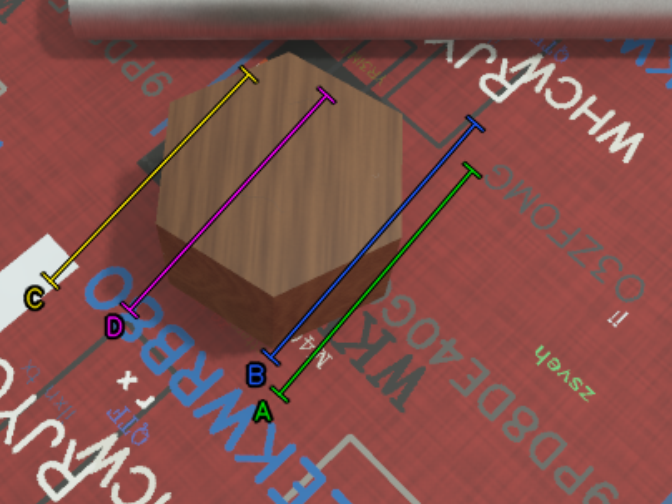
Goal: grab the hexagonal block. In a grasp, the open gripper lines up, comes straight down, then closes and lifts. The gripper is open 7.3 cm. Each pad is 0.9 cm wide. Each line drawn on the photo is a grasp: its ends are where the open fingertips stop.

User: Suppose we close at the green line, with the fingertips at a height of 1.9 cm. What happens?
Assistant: A finger catches its edge, and pushes it aside.
